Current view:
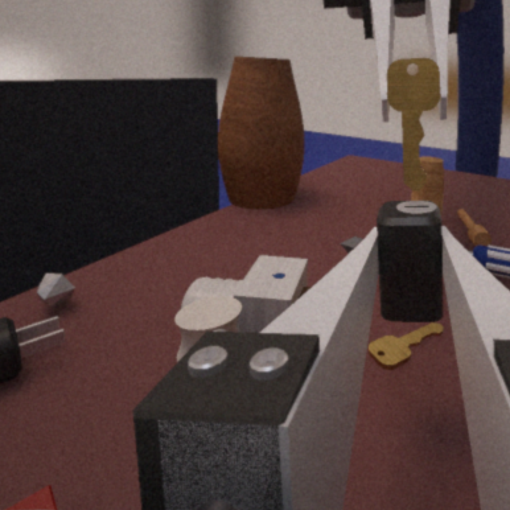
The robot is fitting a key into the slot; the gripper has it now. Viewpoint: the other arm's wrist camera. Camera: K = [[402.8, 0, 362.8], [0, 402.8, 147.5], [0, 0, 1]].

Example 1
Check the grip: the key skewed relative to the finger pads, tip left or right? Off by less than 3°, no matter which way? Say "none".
none
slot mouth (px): (416, 206)
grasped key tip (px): (416, 189)
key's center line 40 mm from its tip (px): (413, 80)
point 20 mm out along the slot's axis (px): (415, 154)
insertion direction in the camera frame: [0.05, 0.98, 0.17]
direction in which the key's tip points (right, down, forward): [0.05, 0.98, 0.17]
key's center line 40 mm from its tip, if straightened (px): (413, 80)
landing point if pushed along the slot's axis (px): (416, 206)
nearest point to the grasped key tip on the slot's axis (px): (416, 189)
